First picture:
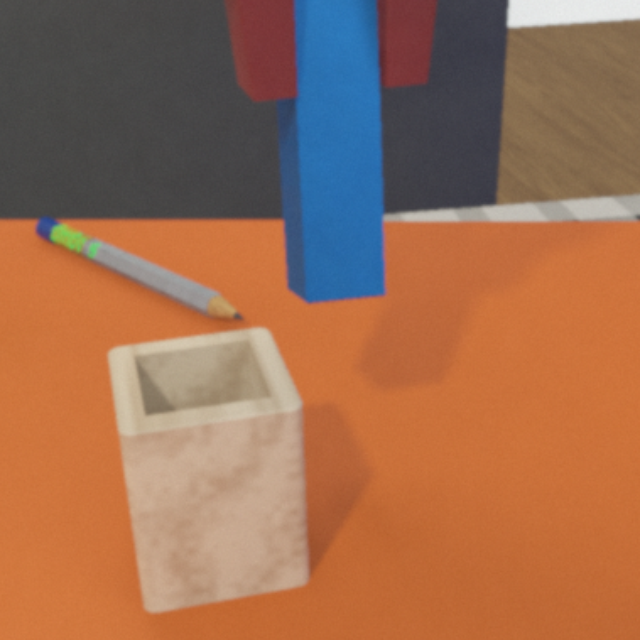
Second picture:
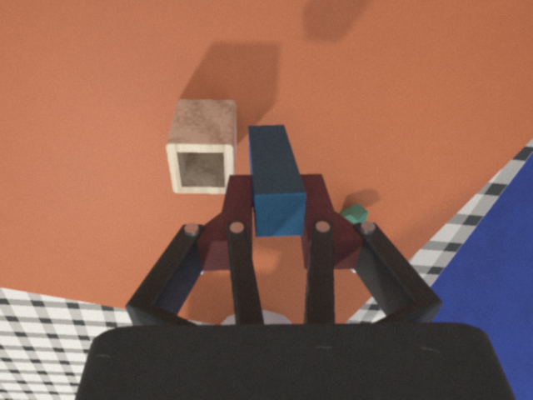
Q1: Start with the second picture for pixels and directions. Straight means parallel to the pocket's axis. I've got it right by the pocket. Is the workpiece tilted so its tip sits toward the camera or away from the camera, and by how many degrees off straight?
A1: Tip away from the camera, 14.2°

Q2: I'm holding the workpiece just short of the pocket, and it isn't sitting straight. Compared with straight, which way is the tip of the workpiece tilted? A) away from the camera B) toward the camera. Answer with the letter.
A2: A

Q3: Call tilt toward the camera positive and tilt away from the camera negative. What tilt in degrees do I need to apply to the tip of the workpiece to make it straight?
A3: +14.2°

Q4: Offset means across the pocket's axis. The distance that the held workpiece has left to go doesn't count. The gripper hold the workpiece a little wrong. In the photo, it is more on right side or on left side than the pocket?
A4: Right side

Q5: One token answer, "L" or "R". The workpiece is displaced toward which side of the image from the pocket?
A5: R

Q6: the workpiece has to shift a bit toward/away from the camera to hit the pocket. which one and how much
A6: away, 24 mm

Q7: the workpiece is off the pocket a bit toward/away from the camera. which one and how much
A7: toward, 24 mm
